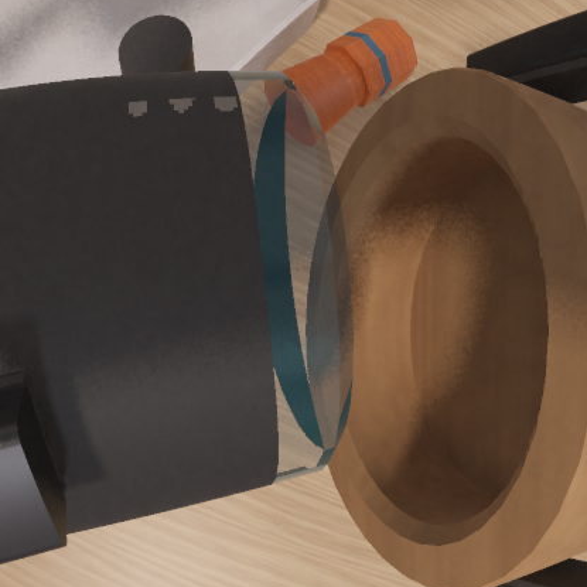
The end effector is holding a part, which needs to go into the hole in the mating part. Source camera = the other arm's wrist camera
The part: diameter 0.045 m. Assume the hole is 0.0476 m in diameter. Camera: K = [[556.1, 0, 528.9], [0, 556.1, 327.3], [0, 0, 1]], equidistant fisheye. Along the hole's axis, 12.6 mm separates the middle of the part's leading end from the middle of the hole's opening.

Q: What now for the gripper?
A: Swing the part's rear end 10° up in the image and 4° towards the camera, pivoting on its leading end. Move the part 6 mm down in the image and 4 mm towards the camera. Then push it straight in.
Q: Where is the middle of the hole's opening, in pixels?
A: (395,330)
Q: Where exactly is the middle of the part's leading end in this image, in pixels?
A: (287,272)
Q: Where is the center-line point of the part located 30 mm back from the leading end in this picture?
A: (31,311)
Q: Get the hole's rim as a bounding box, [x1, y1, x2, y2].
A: [322, 133, 530, 527]
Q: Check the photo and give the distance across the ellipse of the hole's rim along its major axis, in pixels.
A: 395 px
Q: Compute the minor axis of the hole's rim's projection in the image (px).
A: 208 px
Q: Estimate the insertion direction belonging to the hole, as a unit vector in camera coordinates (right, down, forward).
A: [0.73, 0.01, 0.68]
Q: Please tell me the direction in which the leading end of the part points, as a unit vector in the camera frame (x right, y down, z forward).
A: [0.77, -0.16, 0.61]
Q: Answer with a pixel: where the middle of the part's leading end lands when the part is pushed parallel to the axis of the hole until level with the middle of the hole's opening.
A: (382,277)
